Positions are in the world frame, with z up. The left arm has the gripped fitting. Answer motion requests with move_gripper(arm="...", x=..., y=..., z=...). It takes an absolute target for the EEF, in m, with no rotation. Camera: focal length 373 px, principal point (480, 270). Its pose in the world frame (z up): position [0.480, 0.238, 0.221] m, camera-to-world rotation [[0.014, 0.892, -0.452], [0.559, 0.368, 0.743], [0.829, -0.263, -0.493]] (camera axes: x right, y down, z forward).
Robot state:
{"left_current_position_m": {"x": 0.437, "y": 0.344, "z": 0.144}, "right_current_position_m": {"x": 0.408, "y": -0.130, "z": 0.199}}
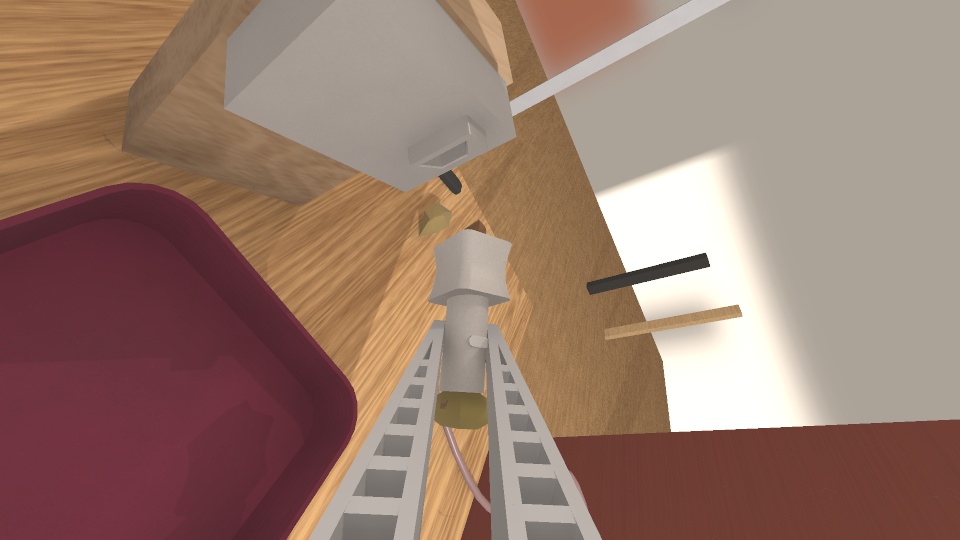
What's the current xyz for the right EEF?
{"x": 0.408, "y": -0.130, "z": 0.199}

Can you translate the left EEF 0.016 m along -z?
move_gripper(arm="left", x=0.437, y=0.344, z=0.128)
